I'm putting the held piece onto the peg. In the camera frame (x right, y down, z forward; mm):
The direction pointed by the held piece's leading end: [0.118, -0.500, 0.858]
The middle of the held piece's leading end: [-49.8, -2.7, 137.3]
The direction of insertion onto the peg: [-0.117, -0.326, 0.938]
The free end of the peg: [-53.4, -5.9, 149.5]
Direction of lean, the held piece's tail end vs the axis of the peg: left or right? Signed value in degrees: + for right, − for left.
-13

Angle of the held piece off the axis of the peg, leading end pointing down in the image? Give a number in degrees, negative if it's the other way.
-11

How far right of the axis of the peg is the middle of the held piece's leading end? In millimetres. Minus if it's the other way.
2

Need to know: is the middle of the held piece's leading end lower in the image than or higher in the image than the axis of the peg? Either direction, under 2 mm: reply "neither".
neither
